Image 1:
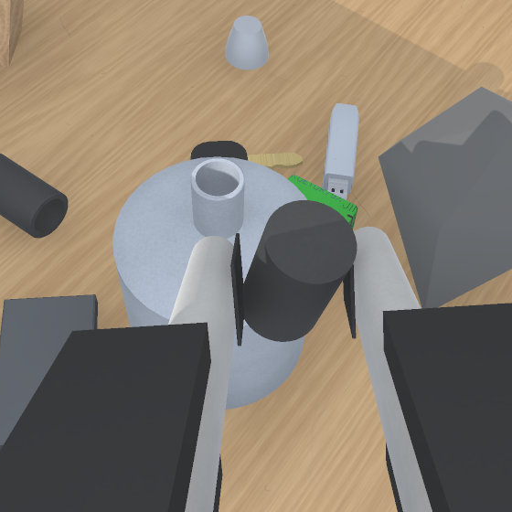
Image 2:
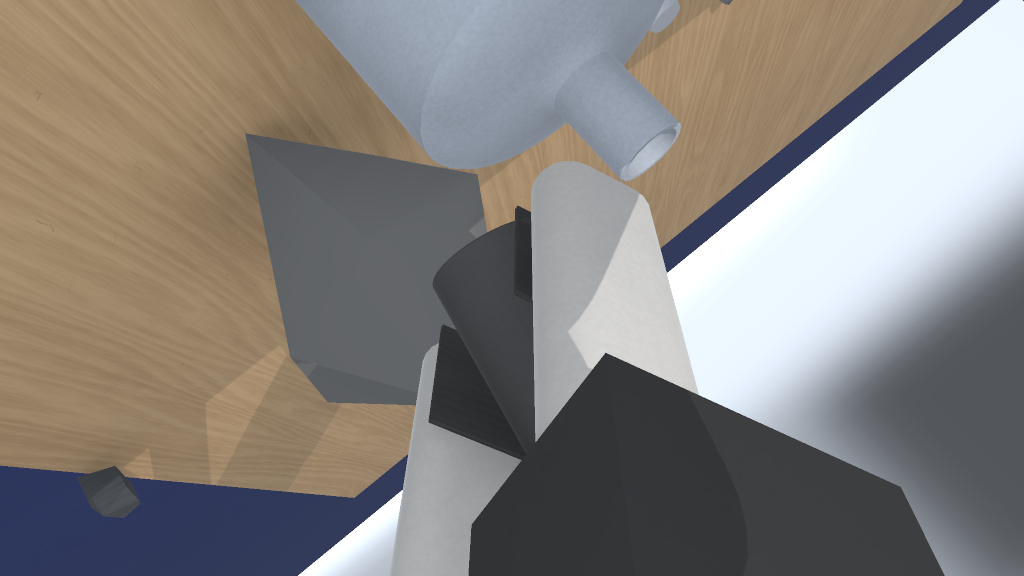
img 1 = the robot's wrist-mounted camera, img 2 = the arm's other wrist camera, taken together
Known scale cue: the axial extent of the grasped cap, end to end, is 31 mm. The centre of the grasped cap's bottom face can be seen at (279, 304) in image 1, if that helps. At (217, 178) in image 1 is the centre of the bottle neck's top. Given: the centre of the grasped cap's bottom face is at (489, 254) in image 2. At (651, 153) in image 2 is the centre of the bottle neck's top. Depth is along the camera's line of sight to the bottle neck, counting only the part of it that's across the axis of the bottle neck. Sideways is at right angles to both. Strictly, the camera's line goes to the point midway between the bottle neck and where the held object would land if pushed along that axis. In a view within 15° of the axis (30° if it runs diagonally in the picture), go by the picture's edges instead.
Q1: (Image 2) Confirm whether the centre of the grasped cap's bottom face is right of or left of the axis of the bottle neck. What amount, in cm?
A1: left, 3.07 cm
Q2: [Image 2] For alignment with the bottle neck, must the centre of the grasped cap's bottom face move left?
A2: no
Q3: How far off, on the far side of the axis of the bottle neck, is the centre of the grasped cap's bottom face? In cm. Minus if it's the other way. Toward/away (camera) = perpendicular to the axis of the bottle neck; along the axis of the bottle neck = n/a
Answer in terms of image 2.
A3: -3.05
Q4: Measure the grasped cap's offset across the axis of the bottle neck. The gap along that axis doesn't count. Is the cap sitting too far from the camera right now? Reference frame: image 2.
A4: No
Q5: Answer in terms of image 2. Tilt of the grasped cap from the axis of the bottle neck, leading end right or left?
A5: right
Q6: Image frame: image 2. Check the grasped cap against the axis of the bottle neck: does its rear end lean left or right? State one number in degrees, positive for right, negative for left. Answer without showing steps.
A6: -9.4
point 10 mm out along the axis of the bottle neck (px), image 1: (217, 154)
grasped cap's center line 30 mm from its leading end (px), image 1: (309, 244)
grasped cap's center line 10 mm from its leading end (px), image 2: (522, 310)
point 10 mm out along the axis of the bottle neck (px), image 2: (688, 192)
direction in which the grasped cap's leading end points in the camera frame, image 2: [-0.49, -0.83, 0.25]
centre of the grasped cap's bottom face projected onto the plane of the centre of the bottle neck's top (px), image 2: (475, 237)
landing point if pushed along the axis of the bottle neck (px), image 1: (279, 310)
